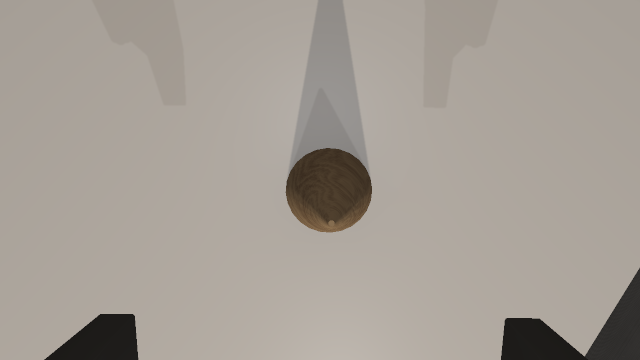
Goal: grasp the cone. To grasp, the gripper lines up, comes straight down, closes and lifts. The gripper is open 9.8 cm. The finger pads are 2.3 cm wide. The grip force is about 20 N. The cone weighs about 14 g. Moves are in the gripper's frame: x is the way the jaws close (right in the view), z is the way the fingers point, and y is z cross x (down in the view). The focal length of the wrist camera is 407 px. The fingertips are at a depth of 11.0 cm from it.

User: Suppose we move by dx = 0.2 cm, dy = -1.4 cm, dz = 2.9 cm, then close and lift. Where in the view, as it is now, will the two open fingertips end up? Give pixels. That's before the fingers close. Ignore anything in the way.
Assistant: (179, 263) and (472, 266)

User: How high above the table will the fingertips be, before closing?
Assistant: 5.9 cm

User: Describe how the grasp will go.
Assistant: The fingers miss it, and close on air.

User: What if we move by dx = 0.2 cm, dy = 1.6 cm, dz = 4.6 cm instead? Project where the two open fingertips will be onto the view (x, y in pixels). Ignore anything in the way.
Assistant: (198, 319) and (450, 321)

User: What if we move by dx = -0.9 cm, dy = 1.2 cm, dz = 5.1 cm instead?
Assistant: (174, 304) and (420, 307)

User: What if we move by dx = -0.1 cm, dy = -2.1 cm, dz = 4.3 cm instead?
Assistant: (183, 229) and (453, 232)

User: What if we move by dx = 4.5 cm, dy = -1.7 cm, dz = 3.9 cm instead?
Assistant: (309, 245) and (585, 247)

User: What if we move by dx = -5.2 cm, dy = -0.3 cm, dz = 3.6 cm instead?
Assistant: (35, 283) and (311, 286)
